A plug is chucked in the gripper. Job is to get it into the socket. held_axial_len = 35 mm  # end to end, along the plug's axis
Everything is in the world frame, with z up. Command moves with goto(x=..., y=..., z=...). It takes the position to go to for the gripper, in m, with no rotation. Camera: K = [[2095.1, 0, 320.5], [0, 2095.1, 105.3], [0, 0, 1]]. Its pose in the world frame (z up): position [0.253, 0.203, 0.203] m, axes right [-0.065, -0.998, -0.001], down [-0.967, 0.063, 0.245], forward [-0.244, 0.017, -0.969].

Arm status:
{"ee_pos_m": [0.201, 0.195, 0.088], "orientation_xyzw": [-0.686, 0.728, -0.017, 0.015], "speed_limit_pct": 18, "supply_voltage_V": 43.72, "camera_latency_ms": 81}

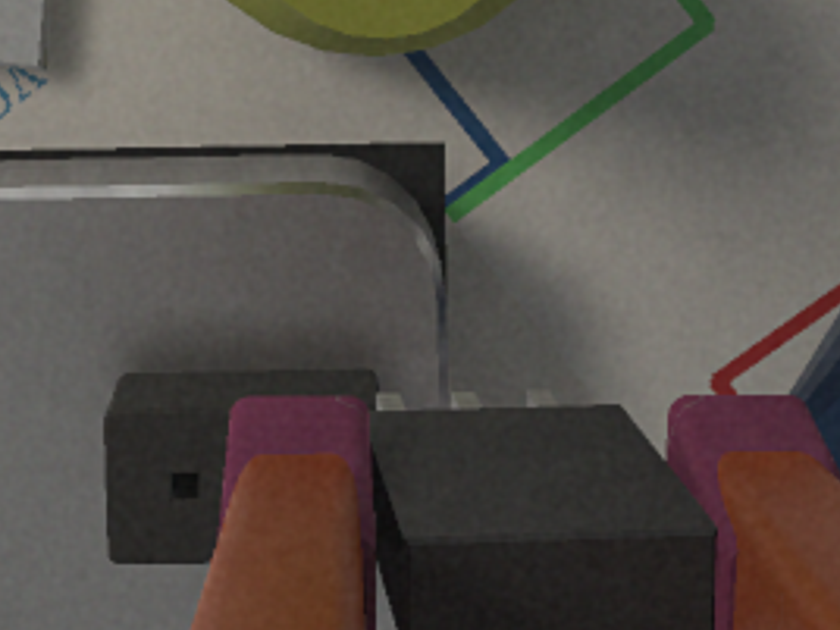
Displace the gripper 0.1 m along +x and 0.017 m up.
goto(x=0.301, y=0.195, z=0.105)

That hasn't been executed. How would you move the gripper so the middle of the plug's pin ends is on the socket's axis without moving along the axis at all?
goto(x=0.183, y=0.213, z=0.090)
